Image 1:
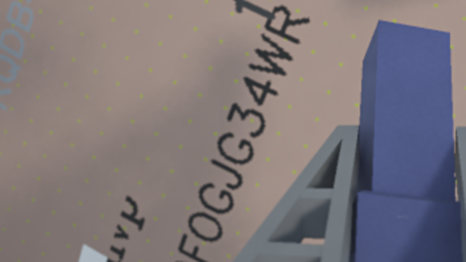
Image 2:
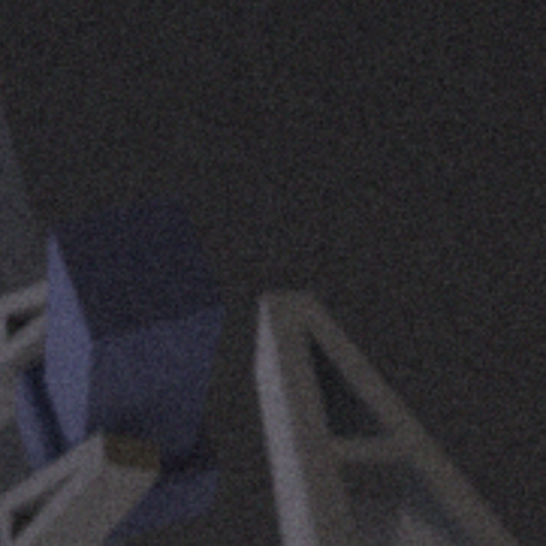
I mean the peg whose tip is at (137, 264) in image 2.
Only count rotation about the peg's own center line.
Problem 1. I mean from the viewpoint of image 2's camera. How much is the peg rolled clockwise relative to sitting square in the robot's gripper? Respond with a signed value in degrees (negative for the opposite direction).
-15
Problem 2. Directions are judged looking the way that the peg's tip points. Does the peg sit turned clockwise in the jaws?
Yes
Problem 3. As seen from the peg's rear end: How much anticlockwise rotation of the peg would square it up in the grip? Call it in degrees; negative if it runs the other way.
15
